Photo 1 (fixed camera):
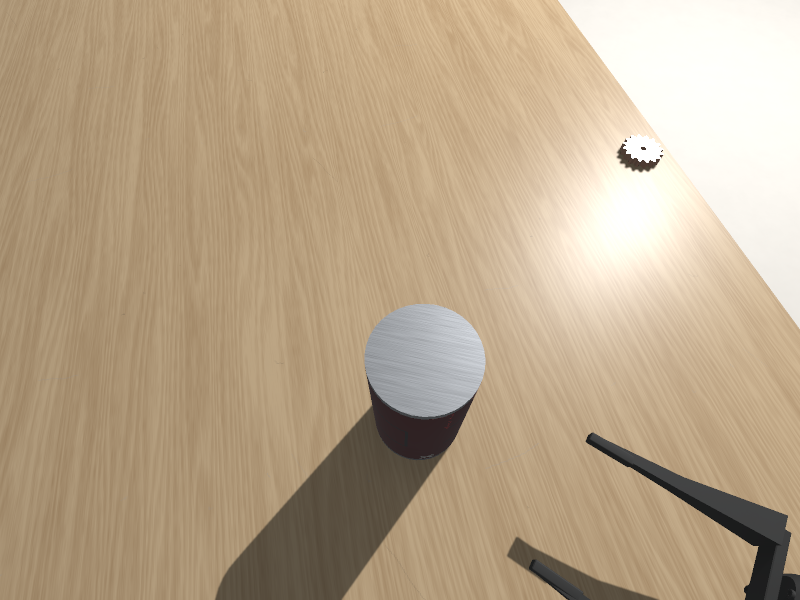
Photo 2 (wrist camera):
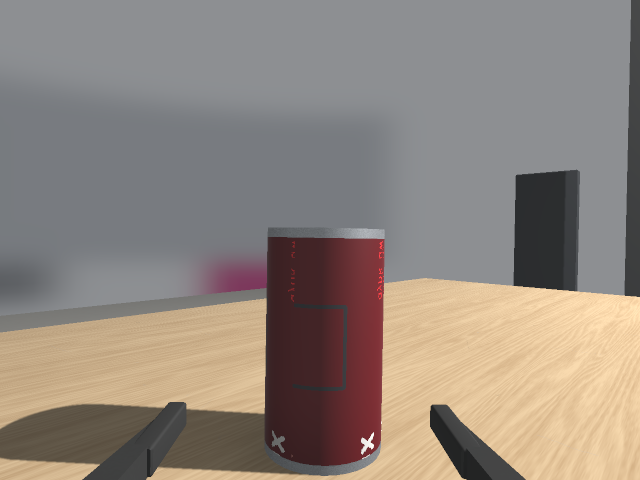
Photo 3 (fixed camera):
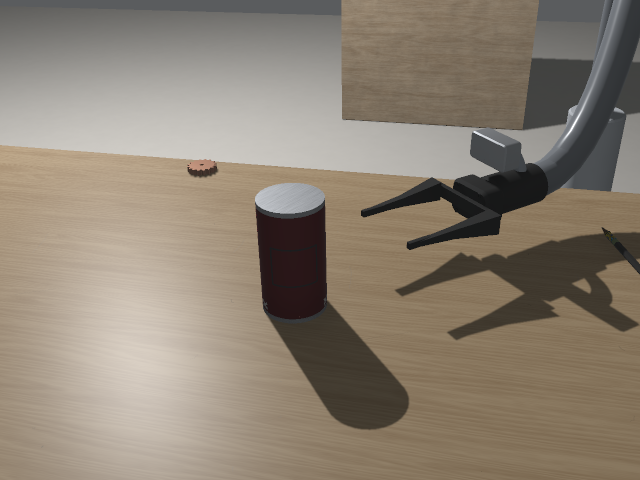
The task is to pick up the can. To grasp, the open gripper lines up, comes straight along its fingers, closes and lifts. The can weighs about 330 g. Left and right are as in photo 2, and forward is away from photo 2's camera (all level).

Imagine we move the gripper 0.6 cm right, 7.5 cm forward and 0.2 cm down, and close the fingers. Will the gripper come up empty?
Yes
